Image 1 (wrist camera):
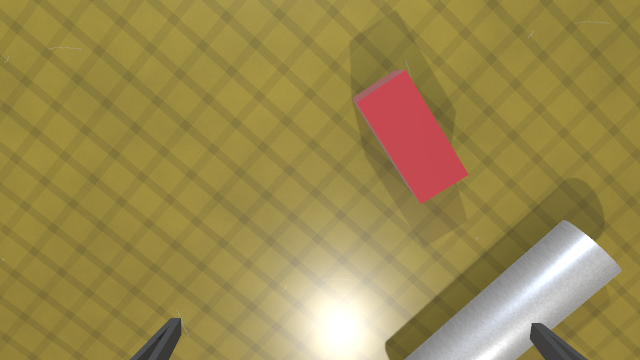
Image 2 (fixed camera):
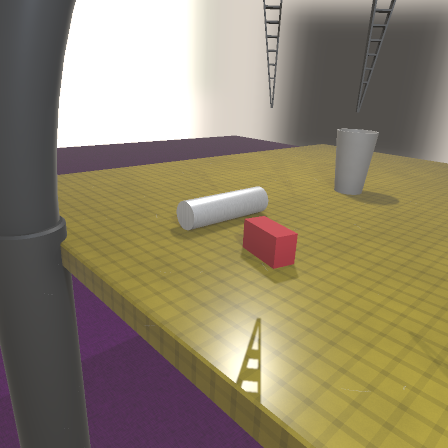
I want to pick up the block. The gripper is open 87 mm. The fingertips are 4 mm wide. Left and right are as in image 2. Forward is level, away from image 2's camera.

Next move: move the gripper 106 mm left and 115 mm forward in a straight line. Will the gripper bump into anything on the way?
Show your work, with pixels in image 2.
Path of the gripper's tip: [314, 109] to [216, 101]
Height above the table: 158 mm to 158 mm
Nothing is in the way.
Answer: No
